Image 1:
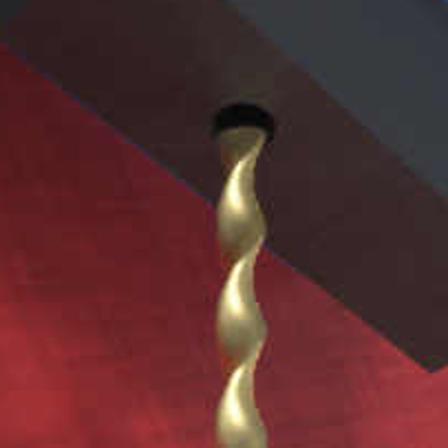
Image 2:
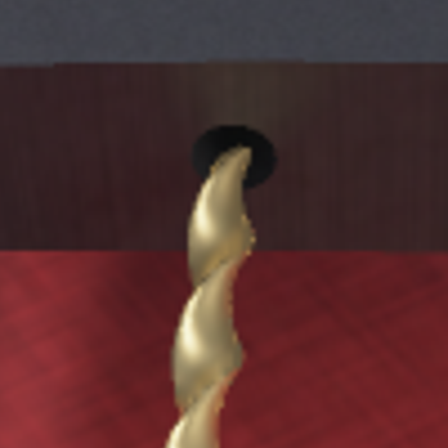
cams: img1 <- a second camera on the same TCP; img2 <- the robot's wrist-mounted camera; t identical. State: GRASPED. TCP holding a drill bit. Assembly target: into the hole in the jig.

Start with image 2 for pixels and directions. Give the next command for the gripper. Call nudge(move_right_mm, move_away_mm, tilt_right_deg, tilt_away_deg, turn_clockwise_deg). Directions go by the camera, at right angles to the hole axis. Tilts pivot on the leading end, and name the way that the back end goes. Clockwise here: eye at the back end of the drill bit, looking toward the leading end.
nudge(0.2, 0.0, 0, 0, 0)
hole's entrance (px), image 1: (243, 128)
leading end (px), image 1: (241, 135)
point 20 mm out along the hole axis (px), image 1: (242, 306)
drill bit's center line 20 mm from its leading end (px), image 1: (240, 315)
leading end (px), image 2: (229, 167)
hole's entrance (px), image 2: (233, 158)
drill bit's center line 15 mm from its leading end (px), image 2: (212, 319)
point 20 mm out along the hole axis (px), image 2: (211, 363)
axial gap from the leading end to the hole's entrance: 0.11 cm
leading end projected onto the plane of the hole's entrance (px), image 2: (230, 157)
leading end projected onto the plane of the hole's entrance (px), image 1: (241, 126)
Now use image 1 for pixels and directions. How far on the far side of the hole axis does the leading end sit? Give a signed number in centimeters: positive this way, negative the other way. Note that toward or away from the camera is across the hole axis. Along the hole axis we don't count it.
-0.02
